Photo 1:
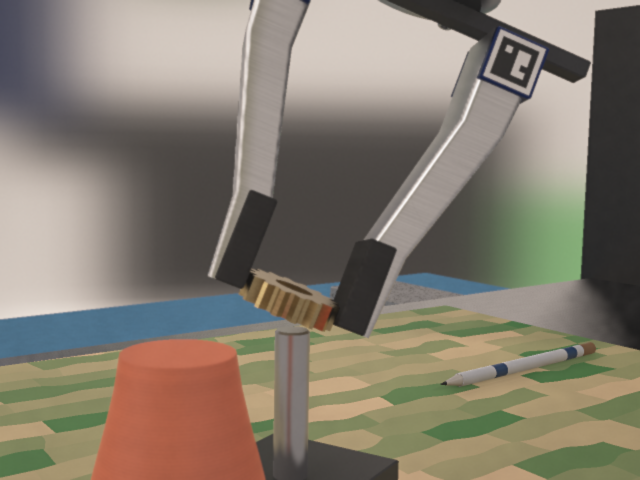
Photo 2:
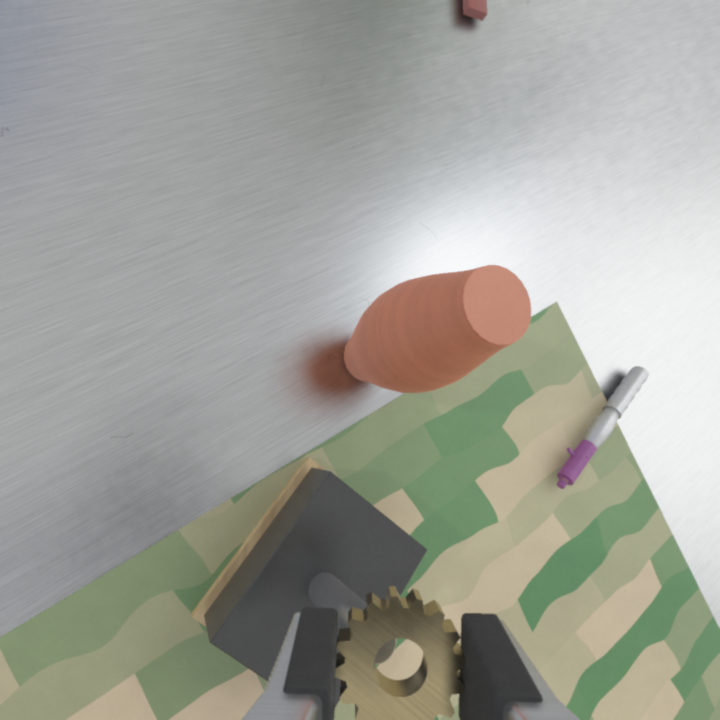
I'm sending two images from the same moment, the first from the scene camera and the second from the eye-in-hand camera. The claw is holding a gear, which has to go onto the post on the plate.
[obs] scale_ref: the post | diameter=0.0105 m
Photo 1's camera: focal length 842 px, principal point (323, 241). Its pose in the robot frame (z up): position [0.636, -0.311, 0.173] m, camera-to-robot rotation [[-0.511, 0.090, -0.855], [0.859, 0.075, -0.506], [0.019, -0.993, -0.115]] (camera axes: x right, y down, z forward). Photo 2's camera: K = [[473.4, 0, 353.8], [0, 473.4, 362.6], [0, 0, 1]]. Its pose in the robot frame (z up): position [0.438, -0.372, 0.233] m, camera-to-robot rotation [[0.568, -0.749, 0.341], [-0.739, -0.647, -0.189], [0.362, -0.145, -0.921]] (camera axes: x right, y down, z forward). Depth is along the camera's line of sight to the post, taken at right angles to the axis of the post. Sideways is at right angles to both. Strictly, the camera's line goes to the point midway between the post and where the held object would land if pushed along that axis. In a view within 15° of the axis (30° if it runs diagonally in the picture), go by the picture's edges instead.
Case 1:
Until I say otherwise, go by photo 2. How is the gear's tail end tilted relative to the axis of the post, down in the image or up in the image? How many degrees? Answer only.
down, 14°

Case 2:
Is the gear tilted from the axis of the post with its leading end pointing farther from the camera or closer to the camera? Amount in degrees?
farther, 16°

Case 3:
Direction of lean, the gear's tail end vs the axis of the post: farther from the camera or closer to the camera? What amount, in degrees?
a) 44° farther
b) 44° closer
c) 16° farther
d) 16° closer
d

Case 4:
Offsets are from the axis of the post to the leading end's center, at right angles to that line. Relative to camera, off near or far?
Far

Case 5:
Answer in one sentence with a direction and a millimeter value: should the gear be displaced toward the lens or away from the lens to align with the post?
It should be displaced 2.0 mm toward the lens.
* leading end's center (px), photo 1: (284, 311)
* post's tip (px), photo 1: (292, 329)
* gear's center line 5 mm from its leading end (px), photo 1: (291, 295)
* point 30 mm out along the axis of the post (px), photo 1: (293, 228)
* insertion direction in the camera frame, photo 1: [-0.02, 0.99, 0.12]
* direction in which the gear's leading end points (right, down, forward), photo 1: [-0.38, 0.92, 0.07]
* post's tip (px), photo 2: (378, 642)
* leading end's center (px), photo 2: (397, 652)
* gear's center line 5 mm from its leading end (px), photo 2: (399, 662)
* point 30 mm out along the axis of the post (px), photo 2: (444, 706)
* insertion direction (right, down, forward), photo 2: [-0.36, 0.14, 0.92]
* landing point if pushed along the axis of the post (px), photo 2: (387, 643)
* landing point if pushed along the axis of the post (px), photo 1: (284, 329)
